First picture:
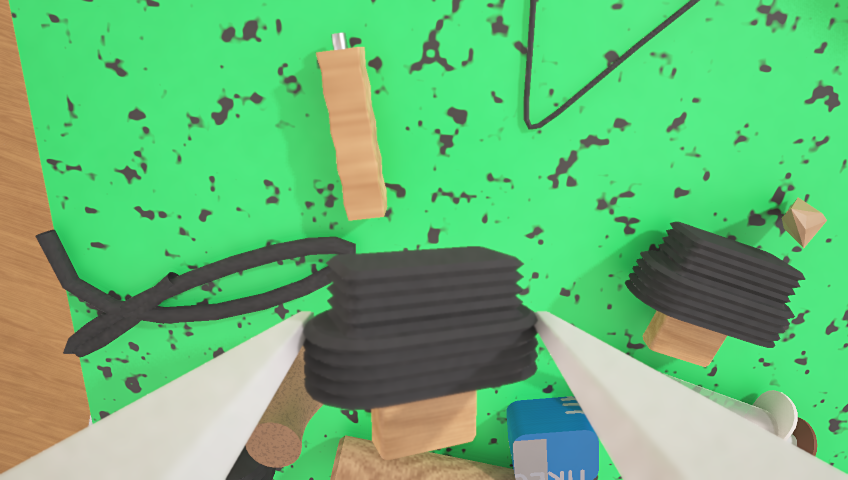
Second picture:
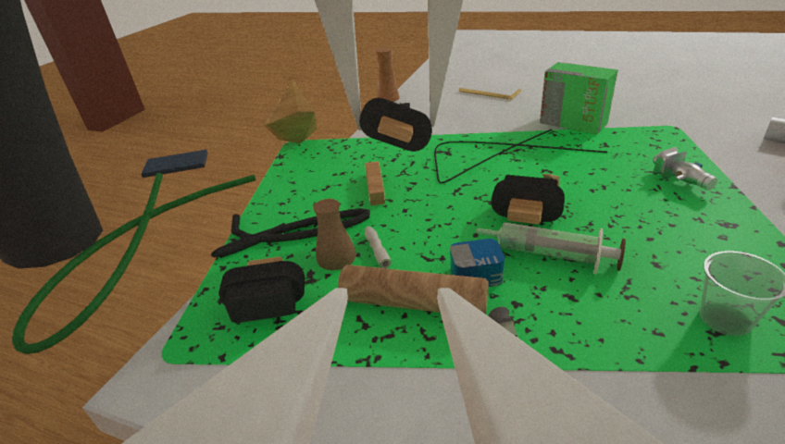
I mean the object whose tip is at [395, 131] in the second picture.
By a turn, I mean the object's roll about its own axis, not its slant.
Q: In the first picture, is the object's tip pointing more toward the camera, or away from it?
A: Away
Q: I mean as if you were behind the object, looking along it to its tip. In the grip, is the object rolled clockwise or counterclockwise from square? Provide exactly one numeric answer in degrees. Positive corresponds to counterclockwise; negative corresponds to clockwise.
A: 22
